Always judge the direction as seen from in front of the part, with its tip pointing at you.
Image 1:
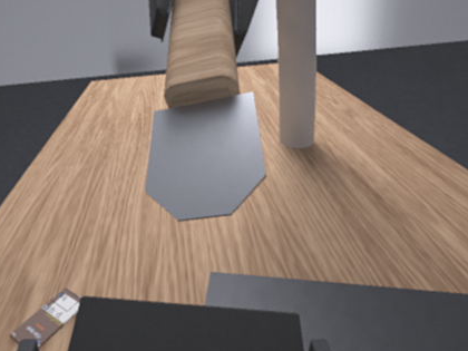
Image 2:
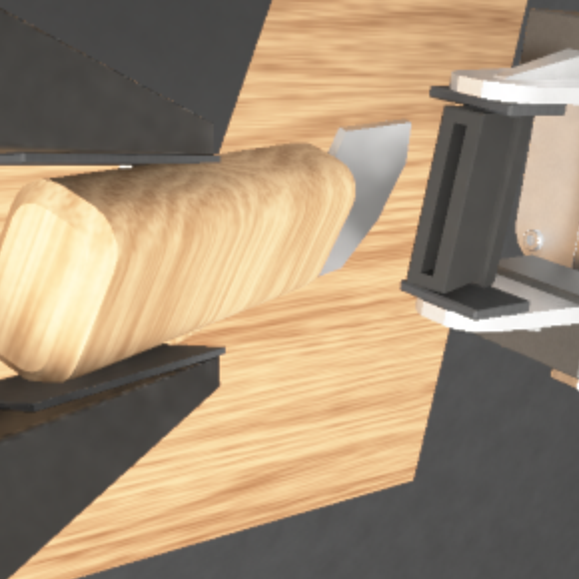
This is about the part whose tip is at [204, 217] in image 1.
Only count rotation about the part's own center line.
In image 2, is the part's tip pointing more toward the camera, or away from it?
Away
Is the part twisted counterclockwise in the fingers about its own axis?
Yes
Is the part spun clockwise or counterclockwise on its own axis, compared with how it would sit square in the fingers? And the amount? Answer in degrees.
Counterclockwise, 30°
